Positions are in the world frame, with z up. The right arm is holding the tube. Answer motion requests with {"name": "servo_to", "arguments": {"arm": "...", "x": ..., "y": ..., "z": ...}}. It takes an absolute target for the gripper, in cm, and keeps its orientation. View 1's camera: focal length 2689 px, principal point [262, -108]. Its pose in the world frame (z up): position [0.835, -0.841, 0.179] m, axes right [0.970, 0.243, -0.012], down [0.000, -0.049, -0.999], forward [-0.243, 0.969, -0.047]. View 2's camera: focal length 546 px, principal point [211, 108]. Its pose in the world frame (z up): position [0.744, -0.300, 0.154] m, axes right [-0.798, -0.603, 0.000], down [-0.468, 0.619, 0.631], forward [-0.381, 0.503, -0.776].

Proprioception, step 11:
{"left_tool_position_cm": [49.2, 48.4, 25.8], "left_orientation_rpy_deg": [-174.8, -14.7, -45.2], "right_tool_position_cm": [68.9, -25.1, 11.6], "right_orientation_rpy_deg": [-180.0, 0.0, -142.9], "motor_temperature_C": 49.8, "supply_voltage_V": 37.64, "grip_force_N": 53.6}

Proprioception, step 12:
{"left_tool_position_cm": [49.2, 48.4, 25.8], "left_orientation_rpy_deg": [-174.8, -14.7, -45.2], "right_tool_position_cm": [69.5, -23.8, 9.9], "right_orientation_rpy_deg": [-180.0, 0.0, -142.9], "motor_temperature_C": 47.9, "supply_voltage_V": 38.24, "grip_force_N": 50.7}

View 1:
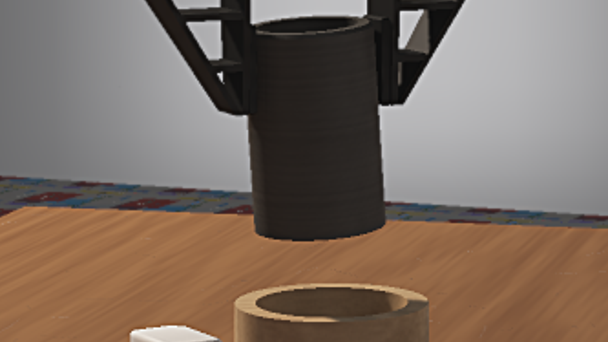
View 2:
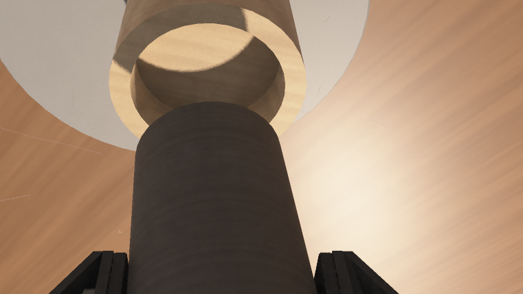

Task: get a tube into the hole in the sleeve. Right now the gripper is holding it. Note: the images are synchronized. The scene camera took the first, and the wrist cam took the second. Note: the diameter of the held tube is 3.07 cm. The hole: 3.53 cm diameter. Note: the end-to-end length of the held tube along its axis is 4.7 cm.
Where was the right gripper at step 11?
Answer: [68.9, -25.1, 11.6]

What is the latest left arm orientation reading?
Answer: [-174.8, -14.7, -45.2]
